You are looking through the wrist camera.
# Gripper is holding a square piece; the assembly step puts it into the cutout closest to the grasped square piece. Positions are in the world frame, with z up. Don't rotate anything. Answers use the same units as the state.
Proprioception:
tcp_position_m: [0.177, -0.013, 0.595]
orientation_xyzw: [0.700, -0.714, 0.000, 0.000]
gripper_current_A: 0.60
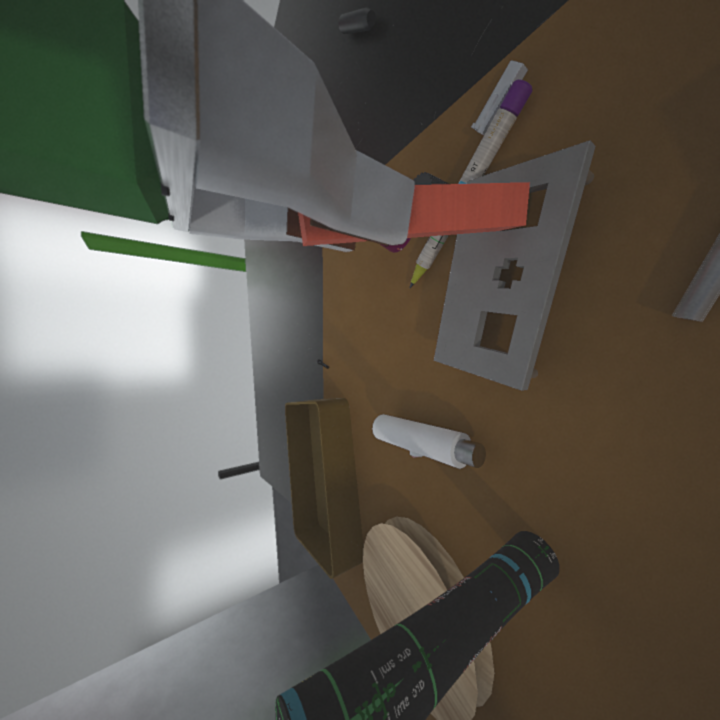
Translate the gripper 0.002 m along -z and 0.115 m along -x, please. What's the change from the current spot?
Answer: [-0.115, 0.000, -0.002]

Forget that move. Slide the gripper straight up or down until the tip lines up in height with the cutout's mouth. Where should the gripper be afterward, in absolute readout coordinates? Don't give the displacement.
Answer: [0.177, -0.013, 0.591]
